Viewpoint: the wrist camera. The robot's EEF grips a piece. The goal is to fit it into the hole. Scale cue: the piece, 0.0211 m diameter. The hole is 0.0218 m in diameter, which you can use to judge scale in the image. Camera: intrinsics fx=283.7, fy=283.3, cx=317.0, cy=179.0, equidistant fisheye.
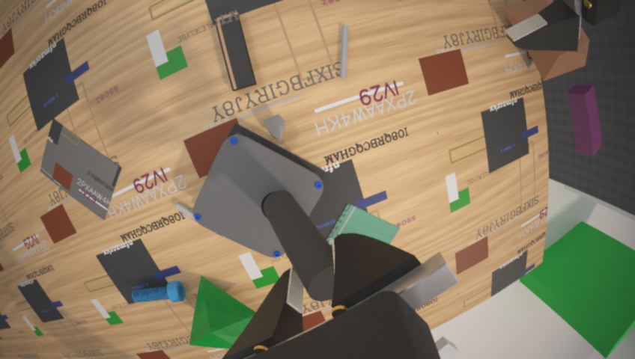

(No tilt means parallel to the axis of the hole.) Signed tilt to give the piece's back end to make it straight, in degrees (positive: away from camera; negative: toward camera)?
-8°
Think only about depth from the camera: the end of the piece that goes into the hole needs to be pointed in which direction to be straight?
Away from the camera
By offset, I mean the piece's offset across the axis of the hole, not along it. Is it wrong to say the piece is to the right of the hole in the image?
No
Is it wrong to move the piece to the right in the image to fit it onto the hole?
Yes
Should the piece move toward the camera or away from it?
away
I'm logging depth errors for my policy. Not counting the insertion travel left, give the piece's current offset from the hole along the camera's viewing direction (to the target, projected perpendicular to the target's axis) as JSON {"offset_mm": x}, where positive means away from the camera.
{"offset_mm": -2.8}
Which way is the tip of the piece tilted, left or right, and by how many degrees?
Left, 15 degrees
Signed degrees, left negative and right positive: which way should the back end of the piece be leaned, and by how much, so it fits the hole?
-15°
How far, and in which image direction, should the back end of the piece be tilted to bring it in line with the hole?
15° to the left
